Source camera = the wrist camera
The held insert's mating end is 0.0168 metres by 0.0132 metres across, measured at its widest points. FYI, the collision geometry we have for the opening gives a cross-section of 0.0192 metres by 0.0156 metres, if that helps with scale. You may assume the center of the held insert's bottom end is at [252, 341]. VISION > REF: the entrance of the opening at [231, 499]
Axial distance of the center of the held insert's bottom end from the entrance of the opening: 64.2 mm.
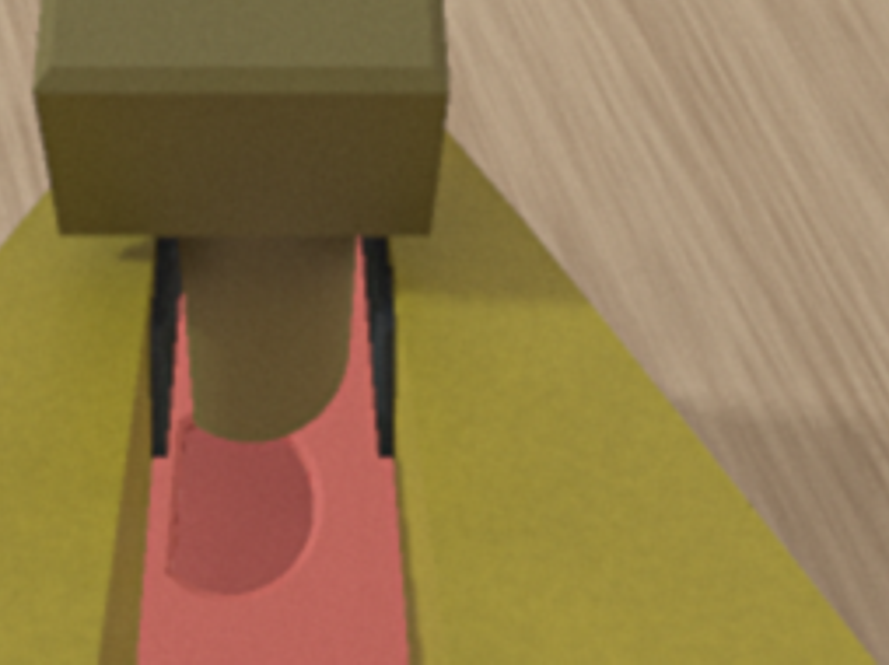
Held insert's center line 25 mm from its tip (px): [249, 209]
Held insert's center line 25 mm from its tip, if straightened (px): [258, 243]
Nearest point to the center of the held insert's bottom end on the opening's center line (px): [239, 330]

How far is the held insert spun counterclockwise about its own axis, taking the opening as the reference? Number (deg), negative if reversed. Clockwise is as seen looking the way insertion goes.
3

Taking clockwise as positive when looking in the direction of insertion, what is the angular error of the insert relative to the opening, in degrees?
-3°

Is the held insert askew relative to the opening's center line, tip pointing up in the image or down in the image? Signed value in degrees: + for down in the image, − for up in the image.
6

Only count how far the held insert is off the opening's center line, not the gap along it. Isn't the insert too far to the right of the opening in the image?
Yes

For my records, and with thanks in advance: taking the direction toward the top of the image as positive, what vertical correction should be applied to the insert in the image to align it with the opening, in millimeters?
+0.9 mm
